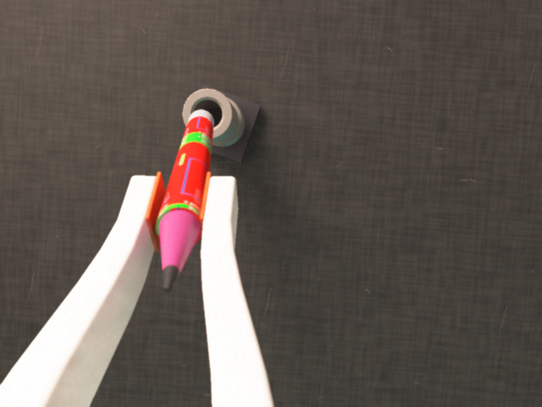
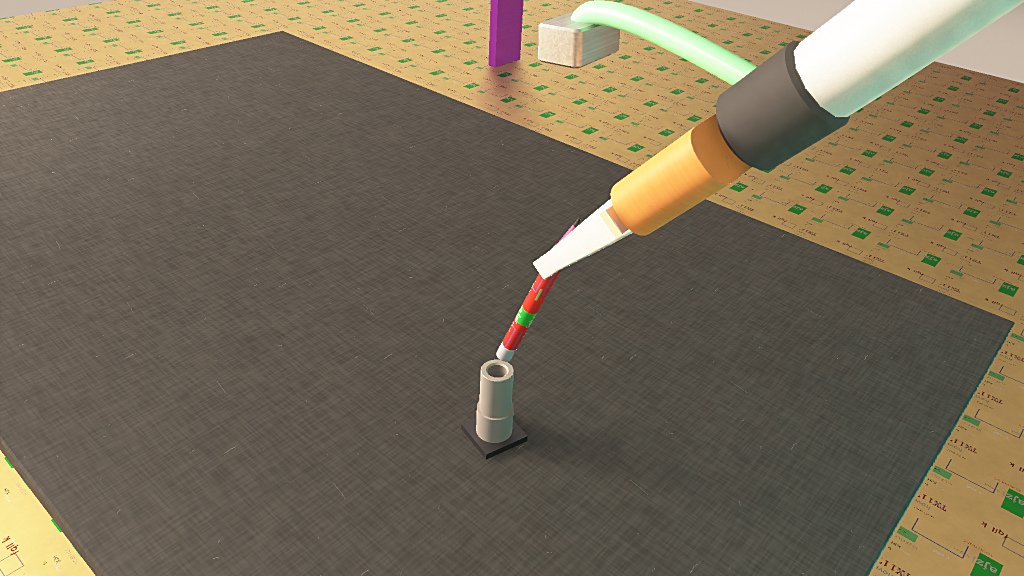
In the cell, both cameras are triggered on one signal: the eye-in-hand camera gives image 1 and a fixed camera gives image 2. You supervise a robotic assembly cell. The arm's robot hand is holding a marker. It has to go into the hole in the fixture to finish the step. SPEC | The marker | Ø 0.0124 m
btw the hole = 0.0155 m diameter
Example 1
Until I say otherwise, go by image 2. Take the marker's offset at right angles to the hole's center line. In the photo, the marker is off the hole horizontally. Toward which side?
The right side
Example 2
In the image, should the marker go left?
Yes
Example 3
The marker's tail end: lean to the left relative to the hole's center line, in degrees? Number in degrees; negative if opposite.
-18
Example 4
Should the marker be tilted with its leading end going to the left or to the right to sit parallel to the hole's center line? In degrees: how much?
right, 18°
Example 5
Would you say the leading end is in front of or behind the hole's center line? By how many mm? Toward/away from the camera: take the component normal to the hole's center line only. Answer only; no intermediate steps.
in front, 3.6 mm
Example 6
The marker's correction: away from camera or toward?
Away from the camera.
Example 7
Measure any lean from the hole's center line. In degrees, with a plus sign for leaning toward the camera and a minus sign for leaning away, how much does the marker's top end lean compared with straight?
+6°
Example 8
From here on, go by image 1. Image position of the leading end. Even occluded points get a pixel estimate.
(201, 121)
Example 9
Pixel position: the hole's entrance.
(207, 114)
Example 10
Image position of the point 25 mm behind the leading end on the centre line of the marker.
(198, 135)
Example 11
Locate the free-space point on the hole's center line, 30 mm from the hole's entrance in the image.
(197, 107)
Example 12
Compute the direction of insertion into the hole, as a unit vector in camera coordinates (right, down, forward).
[0.00, -0.08, 1.00]
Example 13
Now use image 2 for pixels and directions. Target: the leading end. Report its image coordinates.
(503, 356)
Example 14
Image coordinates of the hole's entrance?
(497, 370)
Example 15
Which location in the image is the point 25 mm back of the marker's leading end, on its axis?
(515, 335)
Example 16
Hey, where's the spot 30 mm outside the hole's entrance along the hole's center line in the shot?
(498, 340)
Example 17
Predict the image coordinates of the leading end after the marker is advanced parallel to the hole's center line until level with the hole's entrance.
(502, 373)
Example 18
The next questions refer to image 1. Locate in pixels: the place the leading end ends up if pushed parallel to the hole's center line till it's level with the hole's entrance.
(206, 124)
